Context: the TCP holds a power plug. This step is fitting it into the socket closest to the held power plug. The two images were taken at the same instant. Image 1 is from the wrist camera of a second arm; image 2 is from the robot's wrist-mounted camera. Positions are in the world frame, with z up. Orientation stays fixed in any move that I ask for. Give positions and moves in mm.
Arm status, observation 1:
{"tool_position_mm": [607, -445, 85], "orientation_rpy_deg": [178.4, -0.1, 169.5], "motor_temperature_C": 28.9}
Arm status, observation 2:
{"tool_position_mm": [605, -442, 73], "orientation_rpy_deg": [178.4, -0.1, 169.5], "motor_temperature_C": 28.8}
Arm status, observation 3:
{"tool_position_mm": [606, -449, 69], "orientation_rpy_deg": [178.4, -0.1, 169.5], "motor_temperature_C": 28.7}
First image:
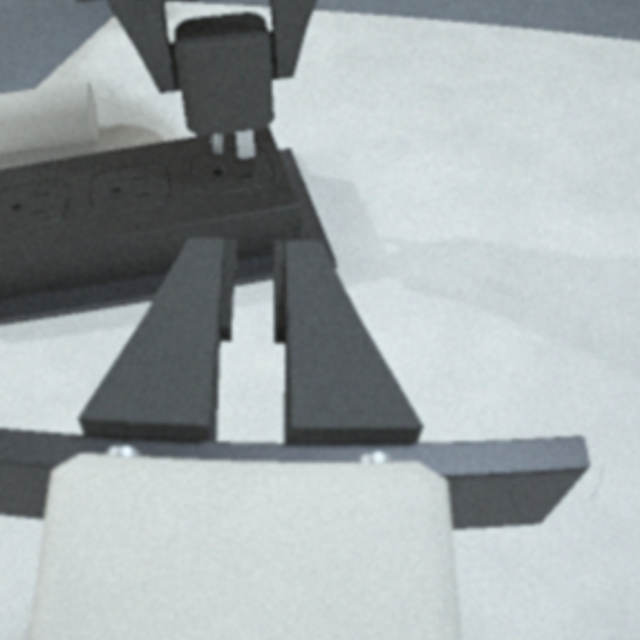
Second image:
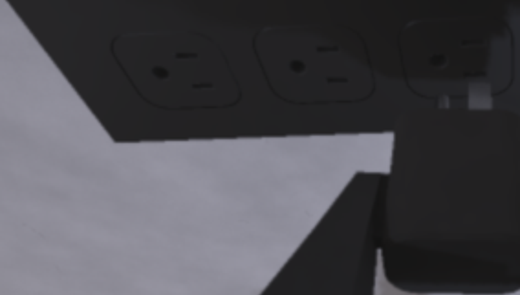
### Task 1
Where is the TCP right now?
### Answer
[606, -449, 69]
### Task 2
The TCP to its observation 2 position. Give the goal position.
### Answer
[605, -442, 73]
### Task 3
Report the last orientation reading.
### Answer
[178.4, -0.1, 169.5]
